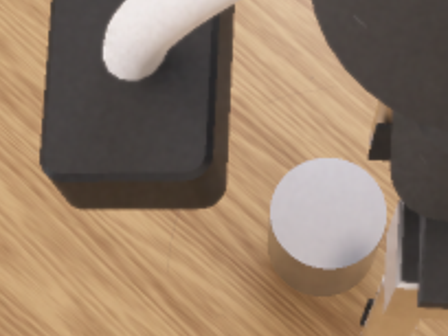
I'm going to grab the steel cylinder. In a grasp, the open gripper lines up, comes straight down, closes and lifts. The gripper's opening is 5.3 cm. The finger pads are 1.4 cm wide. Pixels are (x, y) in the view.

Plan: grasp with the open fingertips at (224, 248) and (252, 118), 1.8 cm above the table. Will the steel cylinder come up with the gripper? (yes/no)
no
